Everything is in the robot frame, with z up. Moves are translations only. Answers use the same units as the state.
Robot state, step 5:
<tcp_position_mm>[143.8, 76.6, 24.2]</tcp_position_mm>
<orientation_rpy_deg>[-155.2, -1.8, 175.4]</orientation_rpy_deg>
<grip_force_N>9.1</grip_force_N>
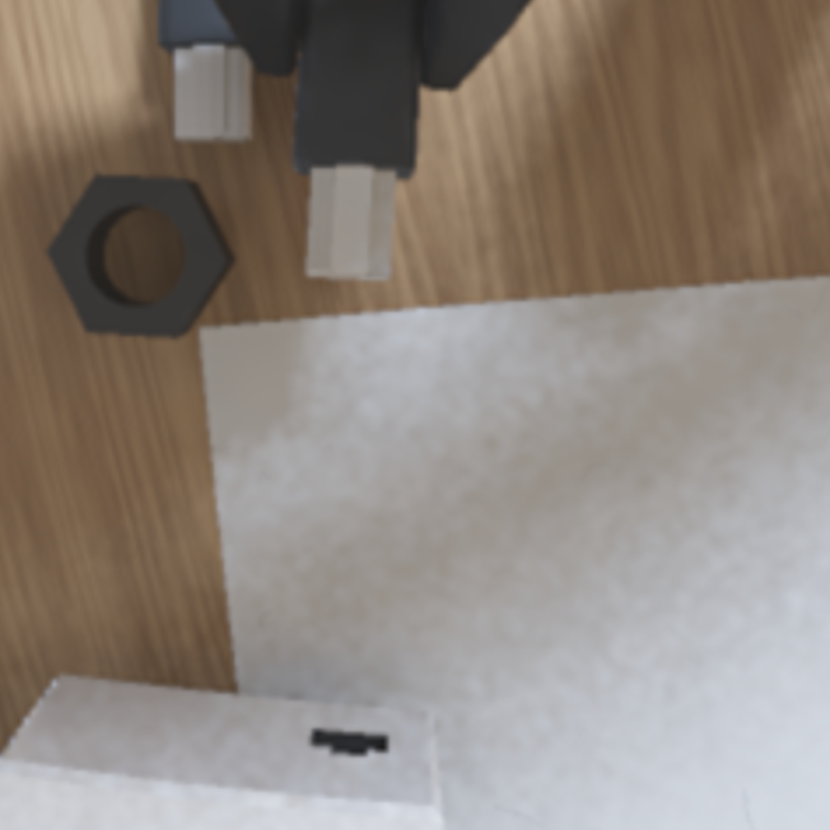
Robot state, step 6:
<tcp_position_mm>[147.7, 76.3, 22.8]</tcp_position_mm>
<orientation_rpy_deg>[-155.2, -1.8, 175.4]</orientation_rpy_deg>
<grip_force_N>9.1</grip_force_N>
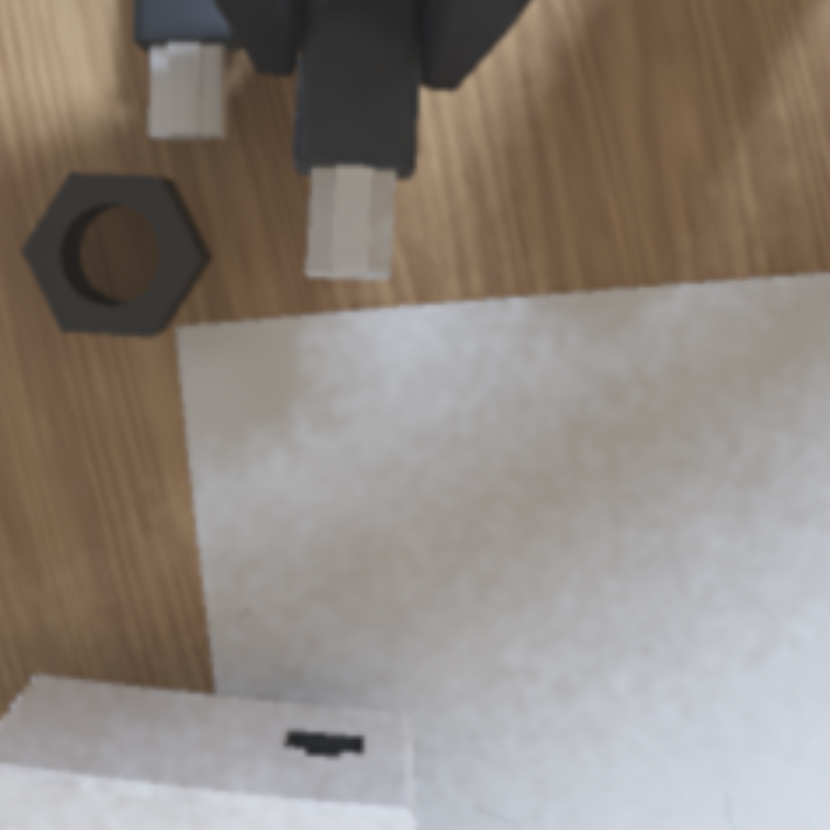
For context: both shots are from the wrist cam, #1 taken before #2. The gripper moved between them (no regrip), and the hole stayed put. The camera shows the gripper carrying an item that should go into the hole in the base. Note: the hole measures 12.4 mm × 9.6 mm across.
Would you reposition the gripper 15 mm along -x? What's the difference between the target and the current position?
[-15.0, 0.0, 0.0]

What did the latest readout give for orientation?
[-155.2, -1.8, 175.4]
